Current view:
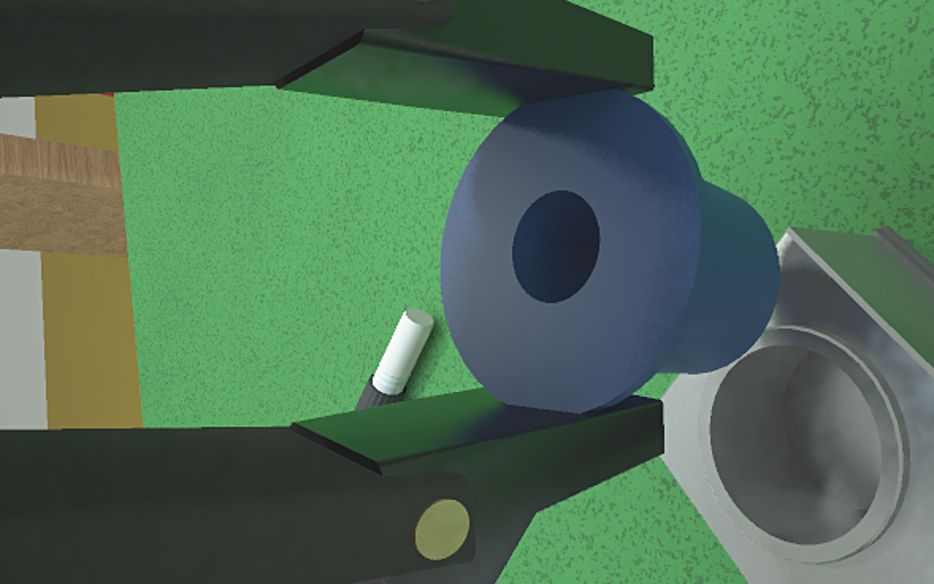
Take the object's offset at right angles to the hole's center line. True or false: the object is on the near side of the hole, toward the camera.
False

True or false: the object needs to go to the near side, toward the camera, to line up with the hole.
True

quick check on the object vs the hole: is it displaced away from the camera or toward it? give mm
away from the camera, 2.2 mm

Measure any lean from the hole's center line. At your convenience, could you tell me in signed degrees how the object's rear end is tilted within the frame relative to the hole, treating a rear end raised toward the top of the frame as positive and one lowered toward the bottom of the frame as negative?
+4.7°

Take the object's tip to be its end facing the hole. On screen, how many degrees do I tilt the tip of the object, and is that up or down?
4.7°, up

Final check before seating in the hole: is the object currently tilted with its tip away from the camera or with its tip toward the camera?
It is tilted with its tip 10.1° away from the camera.

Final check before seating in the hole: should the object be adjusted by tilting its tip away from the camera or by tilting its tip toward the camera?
It should be adjusted by tilting its tip 10.1° toward the camera.

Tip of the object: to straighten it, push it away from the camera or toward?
Toward

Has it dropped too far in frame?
No

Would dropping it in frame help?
Yes

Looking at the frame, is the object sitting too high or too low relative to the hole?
Too high
